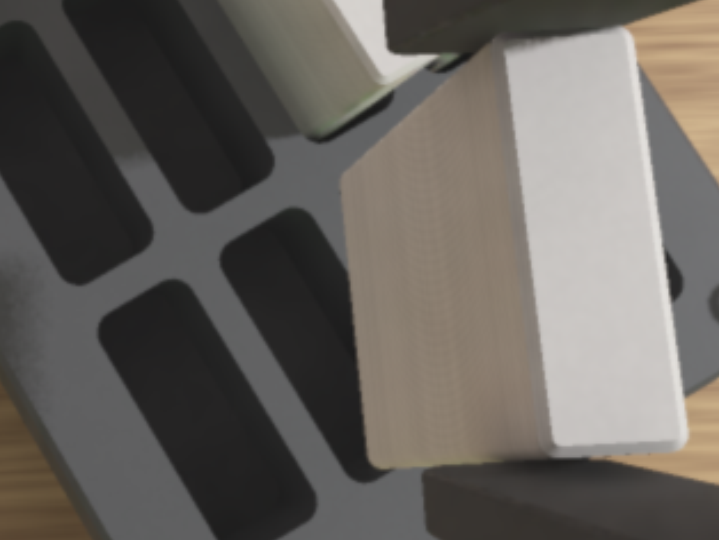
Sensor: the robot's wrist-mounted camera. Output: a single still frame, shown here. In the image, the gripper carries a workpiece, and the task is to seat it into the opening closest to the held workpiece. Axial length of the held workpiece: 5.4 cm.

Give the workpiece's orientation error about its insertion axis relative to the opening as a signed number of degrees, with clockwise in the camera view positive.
27°
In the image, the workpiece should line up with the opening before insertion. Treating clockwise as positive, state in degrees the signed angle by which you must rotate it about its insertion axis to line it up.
-27°
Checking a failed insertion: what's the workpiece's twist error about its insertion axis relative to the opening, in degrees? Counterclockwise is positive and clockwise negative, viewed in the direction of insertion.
-27°
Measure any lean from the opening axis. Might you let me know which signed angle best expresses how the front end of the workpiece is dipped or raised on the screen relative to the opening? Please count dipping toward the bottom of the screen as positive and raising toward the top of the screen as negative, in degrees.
+2°
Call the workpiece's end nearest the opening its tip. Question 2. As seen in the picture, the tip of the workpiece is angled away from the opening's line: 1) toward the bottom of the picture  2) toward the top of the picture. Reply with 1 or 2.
1
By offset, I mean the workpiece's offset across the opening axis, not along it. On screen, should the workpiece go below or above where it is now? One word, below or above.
below
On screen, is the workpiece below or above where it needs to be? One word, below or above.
above
